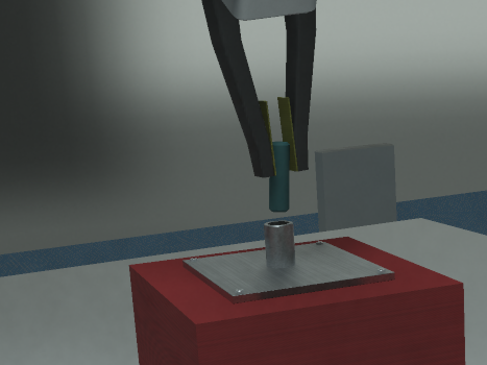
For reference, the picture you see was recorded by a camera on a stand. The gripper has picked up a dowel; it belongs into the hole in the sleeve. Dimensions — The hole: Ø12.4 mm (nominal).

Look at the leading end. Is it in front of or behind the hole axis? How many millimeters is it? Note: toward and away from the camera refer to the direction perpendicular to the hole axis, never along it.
Hard to tell from this view: somewhere between 6.0 mm in front and 9.0 mm behind. A closer look or another angle would help.

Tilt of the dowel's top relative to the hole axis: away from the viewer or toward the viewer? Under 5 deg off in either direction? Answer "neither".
neither

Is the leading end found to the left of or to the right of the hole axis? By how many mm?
0.9 mm right

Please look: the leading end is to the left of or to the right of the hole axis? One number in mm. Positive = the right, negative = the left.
0.9

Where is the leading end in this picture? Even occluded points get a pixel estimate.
(279, 211)

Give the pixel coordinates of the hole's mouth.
(278, 223)

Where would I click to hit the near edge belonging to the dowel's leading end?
(279, 212)

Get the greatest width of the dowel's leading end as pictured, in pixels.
15

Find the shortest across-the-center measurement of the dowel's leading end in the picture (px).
2

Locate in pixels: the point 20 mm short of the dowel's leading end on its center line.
(279, 176)

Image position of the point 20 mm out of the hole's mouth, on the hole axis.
(276, 188)

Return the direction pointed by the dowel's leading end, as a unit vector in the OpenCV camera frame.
[-0.02, 0.97, 0.23]

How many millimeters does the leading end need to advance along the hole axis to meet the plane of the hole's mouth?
6.7 mm

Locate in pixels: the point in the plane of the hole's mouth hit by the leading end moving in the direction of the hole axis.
(279, 222)

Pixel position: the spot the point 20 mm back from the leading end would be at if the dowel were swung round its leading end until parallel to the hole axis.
(276, 176)
